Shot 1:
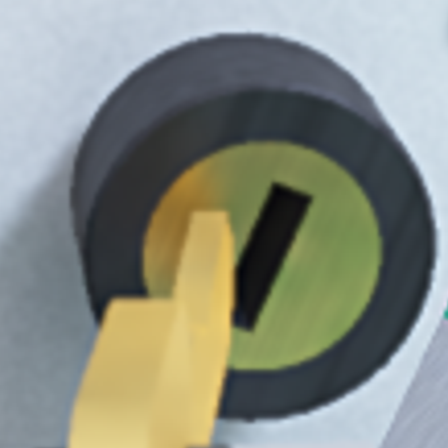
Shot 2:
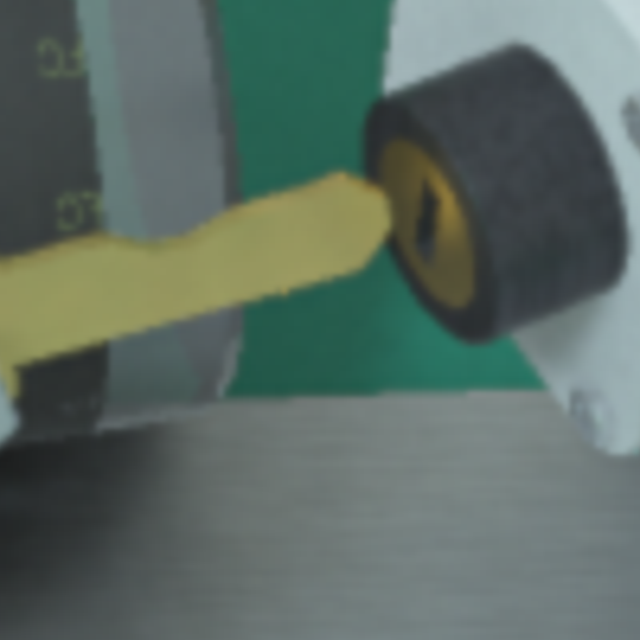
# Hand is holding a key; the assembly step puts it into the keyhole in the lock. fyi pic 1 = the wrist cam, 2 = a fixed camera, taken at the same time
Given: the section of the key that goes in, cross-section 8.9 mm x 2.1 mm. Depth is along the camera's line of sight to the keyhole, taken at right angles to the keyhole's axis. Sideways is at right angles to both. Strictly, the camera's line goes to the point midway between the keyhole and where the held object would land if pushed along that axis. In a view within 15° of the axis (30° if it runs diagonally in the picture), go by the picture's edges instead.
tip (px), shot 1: [215, 257]
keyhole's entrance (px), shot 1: [262, 257]
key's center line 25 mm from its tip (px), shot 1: [176, 410]
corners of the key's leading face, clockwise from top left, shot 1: [197, 236], [231, 236], [232, 278], [198, 278]
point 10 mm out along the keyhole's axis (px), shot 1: [286, 313]
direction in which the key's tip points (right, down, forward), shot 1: [0.07, -0.29, 0.96]
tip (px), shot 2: [384, 207]
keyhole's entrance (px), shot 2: [427, 222]
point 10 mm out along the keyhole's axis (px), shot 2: [323, 266]
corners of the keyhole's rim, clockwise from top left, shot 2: [424, 174], [441, 198], [431, 270], [414, 246]
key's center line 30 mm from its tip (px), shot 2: [38, 302]
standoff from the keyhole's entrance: 2.1 mm
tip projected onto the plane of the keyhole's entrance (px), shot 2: [406, 198]
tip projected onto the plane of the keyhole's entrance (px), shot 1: [210, 246]
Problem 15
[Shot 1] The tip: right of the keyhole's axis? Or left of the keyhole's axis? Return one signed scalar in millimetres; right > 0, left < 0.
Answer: -2.7
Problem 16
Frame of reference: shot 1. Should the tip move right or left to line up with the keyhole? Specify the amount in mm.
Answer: right, 2.7 mm
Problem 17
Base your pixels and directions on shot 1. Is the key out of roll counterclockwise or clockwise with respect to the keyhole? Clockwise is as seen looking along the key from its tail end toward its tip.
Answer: counterclockwise
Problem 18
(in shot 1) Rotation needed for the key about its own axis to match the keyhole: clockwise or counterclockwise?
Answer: clockwise
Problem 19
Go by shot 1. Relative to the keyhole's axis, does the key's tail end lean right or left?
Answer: left
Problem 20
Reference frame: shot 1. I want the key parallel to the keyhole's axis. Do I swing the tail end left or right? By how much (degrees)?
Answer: right, 10°
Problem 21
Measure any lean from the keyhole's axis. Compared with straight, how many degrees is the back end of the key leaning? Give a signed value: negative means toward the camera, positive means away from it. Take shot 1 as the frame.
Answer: -5°
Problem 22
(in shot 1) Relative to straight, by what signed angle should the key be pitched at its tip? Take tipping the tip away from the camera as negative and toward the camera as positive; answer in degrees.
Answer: +5°
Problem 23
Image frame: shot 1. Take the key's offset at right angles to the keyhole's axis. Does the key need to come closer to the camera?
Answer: No.
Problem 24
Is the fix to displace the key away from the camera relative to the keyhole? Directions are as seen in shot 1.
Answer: Yes
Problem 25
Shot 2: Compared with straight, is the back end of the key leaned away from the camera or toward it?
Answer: Away from the camera
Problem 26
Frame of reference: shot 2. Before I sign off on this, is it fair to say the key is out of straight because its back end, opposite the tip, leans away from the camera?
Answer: Yes
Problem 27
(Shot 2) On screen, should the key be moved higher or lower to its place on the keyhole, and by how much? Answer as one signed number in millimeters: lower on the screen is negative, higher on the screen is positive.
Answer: -2.5 mm
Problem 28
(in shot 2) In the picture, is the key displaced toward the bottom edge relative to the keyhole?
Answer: No
